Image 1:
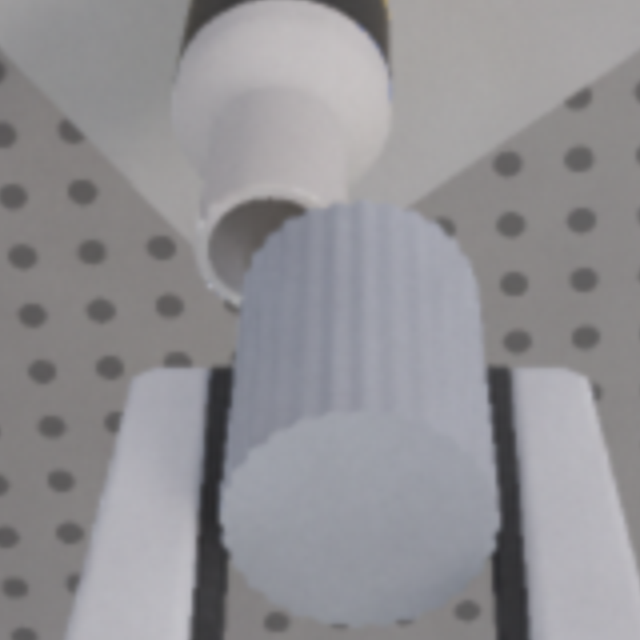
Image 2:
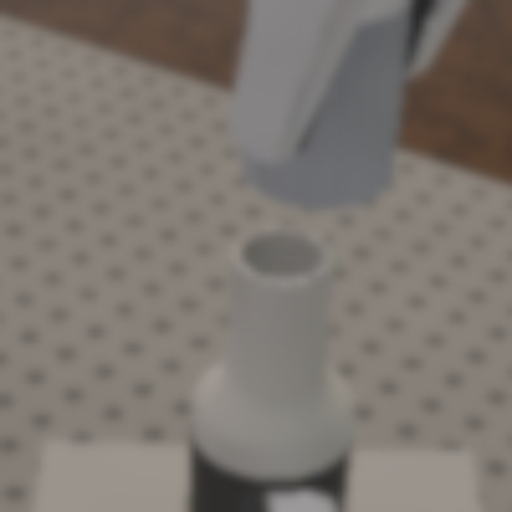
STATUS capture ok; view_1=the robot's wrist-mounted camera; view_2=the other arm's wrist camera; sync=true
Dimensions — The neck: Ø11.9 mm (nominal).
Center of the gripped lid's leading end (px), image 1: [359, 300]
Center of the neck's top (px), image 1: [270, 250]
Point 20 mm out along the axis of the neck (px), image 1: [256, 416]
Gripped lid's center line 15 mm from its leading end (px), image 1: [359, 438]
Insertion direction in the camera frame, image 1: [0.00, -0.37, 0.93]
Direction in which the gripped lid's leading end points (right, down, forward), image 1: [0.00, -0.40, 0.92]
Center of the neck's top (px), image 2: [282, 254]
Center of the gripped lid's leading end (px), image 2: [316, 168]
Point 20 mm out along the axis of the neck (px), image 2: [290, 98]
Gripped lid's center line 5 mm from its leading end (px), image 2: [320, 130]
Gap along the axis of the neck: 7.8 mm
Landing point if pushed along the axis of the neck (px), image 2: [313, 226]
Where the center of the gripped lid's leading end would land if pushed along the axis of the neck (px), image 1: [359, 241]
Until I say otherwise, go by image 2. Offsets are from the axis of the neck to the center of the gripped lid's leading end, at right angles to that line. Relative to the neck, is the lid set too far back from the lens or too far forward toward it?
Too far back from the lens, 6.2 mm.
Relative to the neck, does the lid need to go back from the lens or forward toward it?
Forward toward the lens, 6.2 mm.
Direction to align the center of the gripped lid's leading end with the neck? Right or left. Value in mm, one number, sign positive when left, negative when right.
3.3
